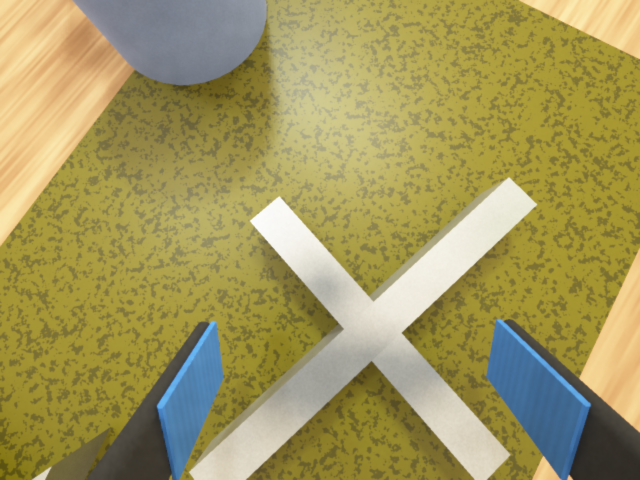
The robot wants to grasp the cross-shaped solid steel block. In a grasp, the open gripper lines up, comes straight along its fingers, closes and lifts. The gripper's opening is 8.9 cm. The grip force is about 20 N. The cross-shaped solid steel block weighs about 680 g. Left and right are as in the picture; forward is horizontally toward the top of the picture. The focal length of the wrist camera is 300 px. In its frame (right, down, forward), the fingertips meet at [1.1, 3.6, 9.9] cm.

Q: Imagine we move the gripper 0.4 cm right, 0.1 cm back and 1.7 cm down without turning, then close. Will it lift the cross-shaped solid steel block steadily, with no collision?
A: No.

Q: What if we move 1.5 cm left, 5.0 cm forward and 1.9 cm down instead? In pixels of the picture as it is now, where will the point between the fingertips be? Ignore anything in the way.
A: [312, 214]

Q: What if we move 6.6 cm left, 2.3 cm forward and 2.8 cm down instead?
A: [194, 280]
